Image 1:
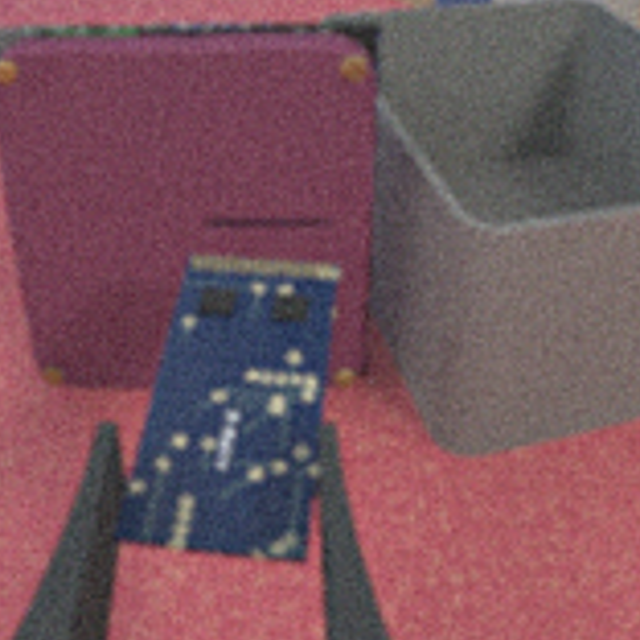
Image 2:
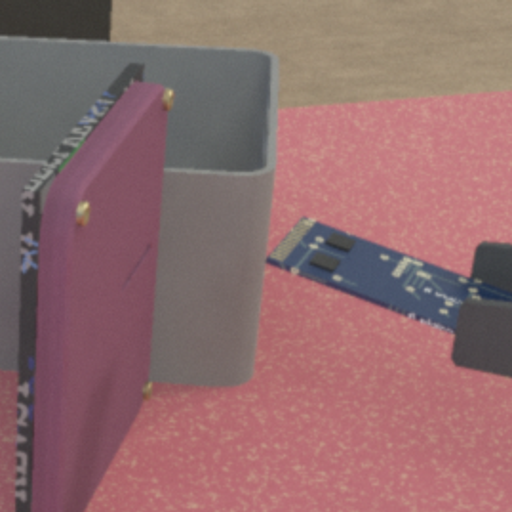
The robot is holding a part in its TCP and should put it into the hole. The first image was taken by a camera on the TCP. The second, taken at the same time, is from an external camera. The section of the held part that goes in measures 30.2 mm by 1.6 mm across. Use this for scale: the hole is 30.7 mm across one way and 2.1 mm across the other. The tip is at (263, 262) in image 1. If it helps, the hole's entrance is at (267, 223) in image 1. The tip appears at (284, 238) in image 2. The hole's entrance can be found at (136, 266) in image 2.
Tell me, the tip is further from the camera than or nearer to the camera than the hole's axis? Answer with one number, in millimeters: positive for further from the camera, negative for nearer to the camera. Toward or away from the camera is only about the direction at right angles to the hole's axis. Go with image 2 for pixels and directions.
-6.5
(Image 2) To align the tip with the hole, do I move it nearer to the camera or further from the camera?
Further
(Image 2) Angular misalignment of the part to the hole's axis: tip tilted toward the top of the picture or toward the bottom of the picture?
Up
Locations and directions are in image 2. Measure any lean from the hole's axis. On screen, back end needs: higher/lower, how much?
Higher, 12°
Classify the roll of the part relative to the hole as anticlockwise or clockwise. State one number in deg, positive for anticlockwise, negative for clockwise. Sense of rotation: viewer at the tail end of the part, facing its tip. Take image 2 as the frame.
0
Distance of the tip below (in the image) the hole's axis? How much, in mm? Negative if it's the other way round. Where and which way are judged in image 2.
-13.0
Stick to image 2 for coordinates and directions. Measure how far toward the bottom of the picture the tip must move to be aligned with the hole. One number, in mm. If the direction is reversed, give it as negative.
13.0
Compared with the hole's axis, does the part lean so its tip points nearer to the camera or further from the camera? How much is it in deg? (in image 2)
2° further
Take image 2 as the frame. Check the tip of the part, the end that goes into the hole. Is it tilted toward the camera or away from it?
Away from it
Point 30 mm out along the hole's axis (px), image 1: (267, 294)
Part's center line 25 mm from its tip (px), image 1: (245, 356)
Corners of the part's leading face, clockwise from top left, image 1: (189, 254), (338, 264), (338, 270), (190, 259)
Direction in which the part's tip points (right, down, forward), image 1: [0.09, -0.53, 0.84]
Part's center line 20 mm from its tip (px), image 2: (355, 265)
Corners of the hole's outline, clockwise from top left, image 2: (151, 241), (150, 248), (121, 293), (122, 286)
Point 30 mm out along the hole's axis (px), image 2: (245, 283)
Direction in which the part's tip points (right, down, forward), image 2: [-0.87, -0.39, 0.30]
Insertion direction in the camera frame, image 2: [-0.93, -0.19, 0.31]
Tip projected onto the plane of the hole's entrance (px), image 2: (139, 218)
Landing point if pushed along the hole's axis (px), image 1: (265, 170)
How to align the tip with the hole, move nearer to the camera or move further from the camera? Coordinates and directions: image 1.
Further
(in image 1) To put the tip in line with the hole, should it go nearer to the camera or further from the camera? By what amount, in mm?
14.5 mm further
